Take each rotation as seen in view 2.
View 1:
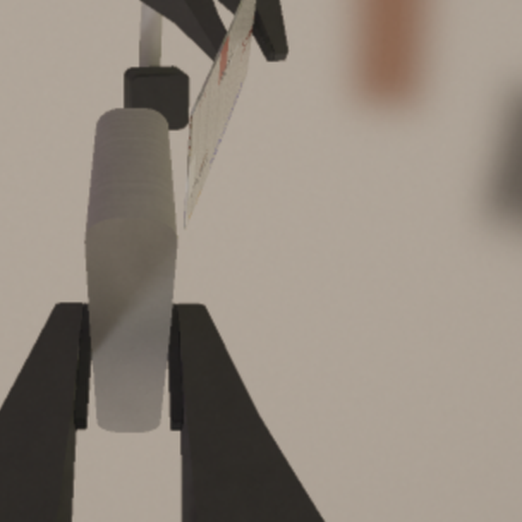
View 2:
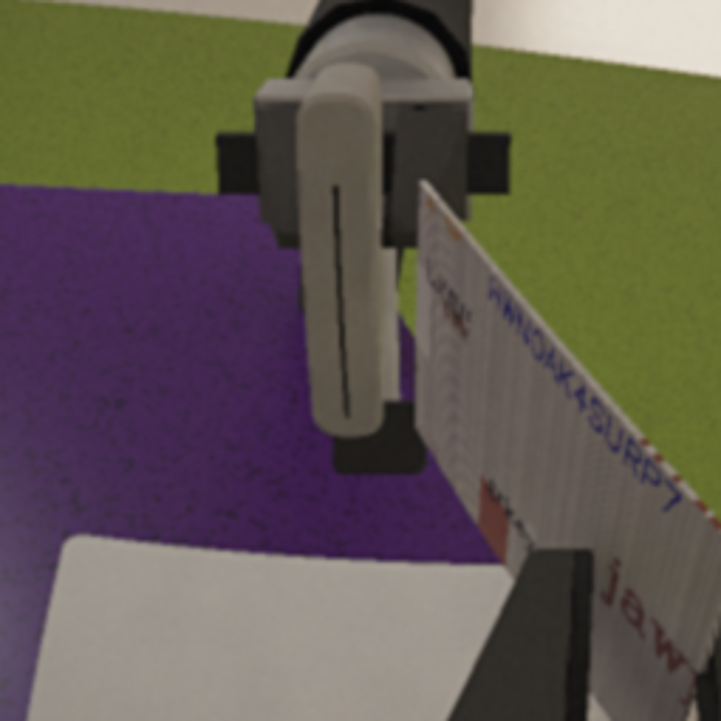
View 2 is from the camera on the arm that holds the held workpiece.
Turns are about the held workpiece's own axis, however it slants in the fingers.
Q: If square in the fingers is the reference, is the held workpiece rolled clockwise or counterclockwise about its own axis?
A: clockwise
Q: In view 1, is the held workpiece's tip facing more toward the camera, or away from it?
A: toward
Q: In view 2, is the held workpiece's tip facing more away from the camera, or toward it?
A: away
